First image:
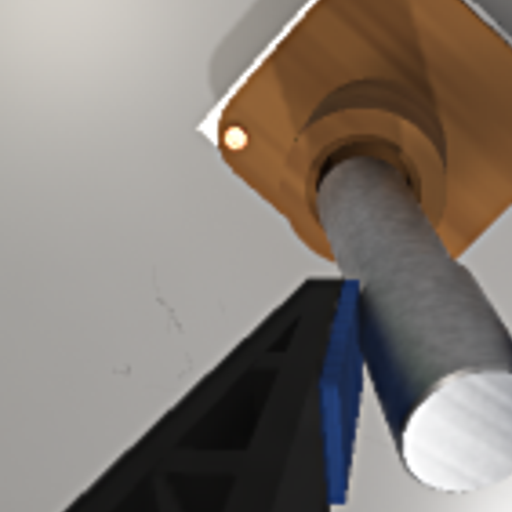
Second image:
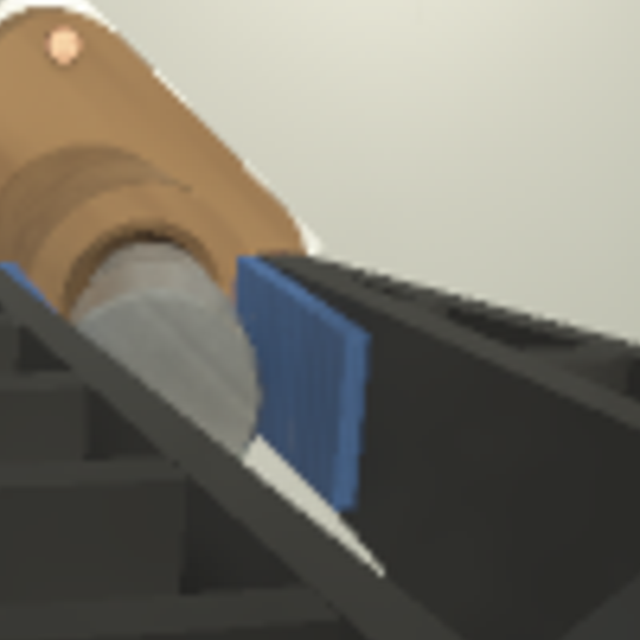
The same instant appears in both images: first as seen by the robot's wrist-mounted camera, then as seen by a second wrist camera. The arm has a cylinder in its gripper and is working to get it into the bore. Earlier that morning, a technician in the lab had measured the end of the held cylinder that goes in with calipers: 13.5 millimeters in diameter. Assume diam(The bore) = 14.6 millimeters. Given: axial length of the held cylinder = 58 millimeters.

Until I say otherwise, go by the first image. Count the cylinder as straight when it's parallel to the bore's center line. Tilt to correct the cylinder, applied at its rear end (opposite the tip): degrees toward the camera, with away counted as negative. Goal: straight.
3°

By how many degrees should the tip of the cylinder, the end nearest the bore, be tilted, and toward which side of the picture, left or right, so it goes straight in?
17° to the right

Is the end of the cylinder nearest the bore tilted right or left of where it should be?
left

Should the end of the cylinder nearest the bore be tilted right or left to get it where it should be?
right
